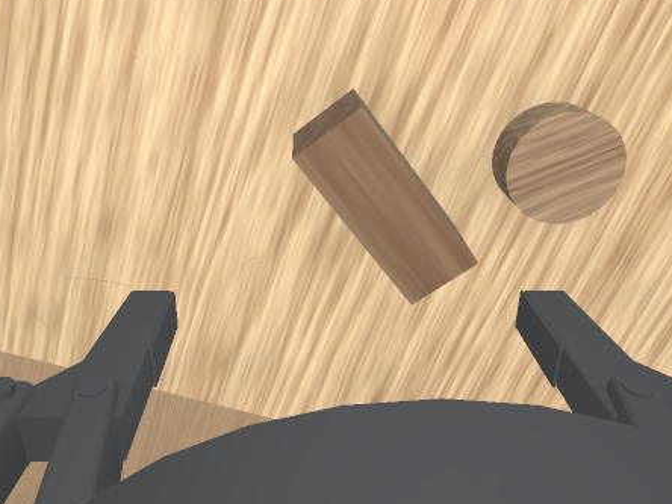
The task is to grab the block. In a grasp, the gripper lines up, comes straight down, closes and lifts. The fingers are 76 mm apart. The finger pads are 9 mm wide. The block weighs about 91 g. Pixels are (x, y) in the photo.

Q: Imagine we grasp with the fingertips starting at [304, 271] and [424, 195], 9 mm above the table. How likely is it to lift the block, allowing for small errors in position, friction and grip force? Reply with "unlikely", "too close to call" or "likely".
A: unlikely
